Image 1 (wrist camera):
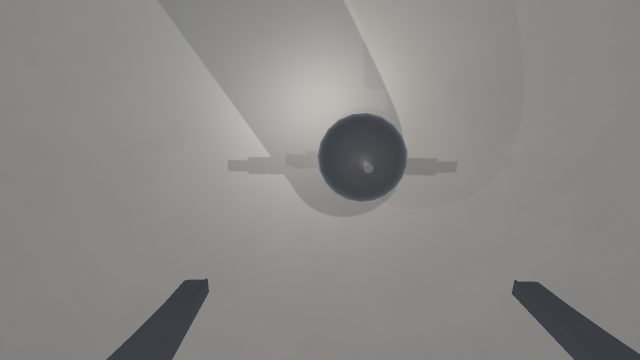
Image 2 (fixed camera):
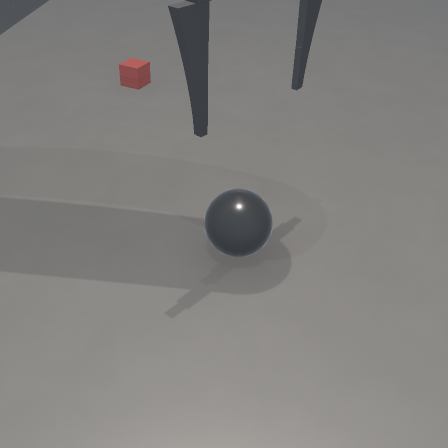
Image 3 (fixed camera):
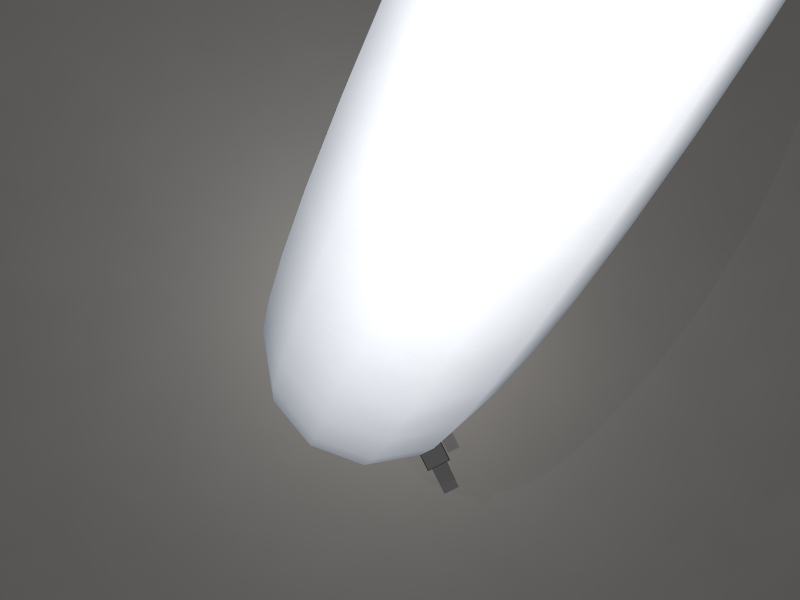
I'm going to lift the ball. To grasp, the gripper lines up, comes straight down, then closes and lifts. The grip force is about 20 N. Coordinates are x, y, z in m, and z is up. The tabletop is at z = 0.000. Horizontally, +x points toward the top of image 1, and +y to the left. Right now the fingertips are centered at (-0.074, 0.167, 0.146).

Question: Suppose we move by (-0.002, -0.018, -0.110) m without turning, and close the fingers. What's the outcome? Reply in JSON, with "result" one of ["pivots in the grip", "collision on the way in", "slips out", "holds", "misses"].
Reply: {"result": "slips out"}

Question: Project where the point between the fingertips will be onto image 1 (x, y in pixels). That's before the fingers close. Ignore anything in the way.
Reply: (367, 191)

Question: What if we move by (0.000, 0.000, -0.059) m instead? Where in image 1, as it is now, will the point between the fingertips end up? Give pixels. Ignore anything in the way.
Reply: (346, 217)

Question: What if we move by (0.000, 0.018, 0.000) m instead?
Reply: (305, 286)
